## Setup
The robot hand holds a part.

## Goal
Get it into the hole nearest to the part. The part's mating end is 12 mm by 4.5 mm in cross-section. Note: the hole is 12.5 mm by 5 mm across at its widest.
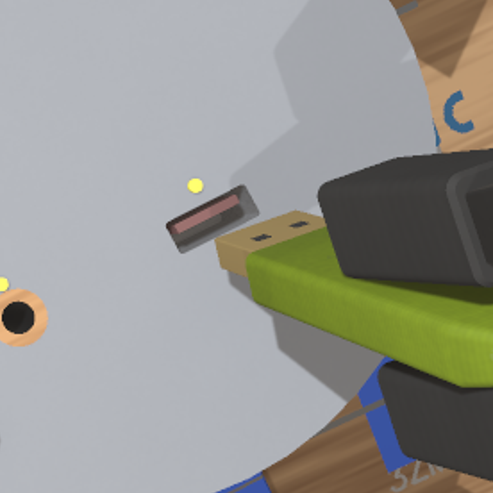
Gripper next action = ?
Swing the part's back end 14° toward the top of the picture and 6° to the near side, pivoting on its leading end. Roll it 8° counterclockwise, as seen from its back end. Move the part 3.5 mm toward the top of the picture and 3.1 mm to the near side. Then push it straight in.
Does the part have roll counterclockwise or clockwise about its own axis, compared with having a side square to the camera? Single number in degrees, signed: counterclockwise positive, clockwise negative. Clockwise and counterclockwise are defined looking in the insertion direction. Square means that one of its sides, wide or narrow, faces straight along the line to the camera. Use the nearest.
36
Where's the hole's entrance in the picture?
(212, 219)
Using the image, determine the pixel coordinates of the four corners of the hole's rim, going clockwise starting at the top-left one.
(164, 223), (243, 183), (261, 214), (181, 255)
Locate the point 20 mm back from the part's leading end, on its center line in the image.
(357, 270)
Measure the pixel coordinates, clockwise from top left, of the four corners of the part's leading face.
(212, 238), (296, 209), (302, 239), (220, 268)
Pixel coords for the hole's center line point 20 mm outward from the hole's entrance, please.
(283, 208)
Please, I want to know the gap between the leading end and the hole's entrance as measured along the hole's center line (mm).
5.9
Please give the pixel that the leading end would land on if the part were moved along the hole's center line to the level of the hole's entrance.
(238, 241)
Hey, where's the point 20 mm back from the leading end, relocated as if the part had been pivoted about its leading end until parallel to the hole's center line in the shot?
(338, 231)
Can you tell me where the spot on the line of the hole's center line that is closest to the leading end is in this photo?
(231, 216)
